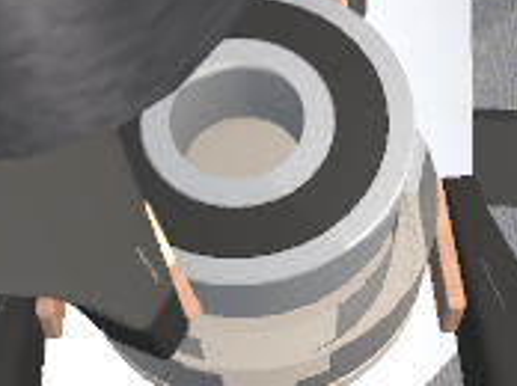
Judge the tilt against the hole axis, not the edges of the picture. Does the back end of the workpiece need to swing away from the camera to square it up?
Yes
